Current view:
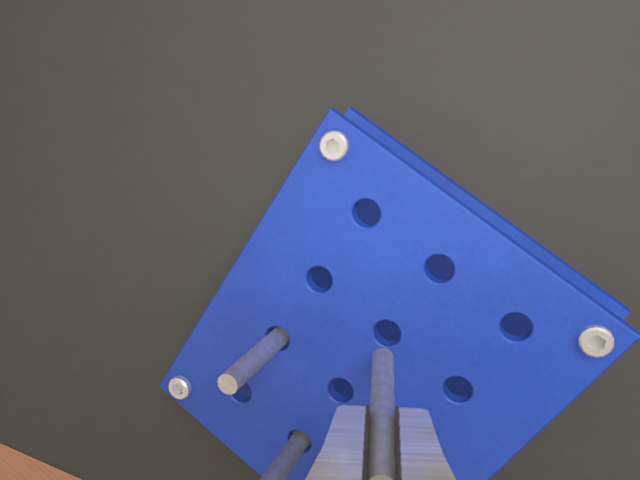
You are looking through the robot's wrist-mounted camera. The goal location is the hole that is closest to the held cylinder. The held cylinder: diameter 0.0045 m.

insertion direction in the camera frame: [0.35, -0.23, 0.91]
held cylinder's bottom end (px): (382, 357)

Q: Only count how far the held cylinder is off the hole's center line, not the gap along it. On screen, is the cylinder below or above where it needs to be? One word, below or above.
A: below

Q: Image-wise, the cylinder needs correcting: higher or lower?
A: Higher
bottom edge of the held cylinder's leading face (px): (382, 366)
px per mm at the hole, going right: 4.5

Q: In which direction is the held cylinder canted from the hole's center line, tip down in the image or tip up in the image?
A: up

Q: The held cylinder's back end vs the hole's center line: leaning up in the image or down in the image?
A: down

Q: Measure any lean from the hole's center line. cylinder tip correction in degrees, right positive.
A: 14

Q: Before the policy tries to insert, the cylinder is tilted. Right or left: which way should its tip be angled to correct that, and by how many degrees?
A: Right, 14 degrees
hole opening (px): (386, 333)
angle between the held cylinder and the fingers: 0°
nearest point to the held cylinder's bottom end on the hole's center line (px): (381, 342)
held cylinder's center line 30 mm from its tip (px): (381, 454)
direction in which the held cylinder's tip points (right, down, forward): [0.11, -0.34, 0.94]
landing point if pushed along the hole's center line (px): (387, 348)
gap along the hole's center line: 4.6 mm
